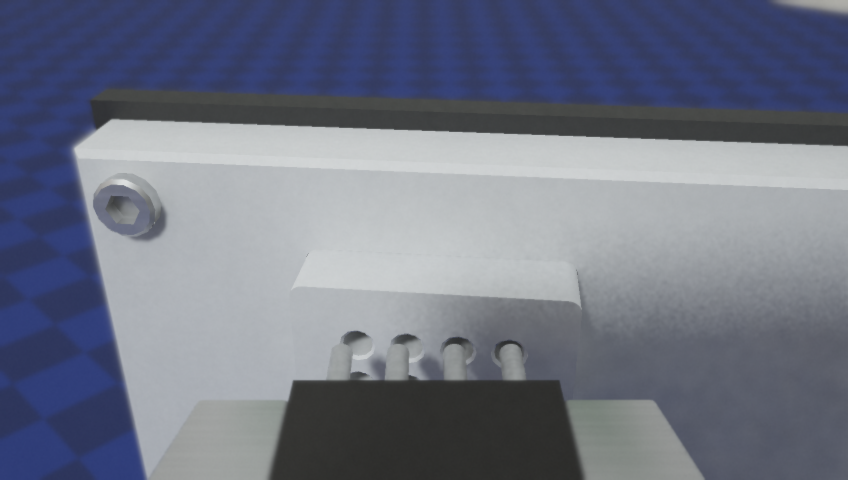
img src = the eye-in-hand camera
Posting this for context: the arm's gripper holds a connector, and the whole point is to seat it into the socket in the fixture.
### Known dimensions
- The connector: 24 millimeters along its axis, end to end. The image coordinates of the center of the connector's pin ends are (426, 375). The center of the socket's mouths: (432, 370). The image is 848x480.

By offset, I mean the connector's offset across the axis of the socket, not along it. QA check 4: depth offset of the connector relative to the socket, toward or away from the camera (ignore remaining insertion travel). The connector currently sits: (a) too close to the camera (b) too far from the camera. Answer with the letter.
a

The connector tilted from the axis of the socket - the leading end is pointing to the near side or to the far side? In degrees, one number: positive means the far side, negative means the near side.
1

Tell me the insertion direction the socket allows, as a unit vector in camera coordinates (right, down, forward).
[0.10, -0.47, 0.88]

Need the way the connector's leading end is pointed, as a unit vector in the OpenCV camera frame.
[0.00, -0.47, 0.88]

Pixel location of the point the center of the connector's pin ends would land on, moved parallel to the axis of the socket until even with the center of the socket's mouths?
(432, 336)

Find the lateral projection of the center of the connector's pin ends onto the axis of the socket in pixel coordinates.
(426, 411)
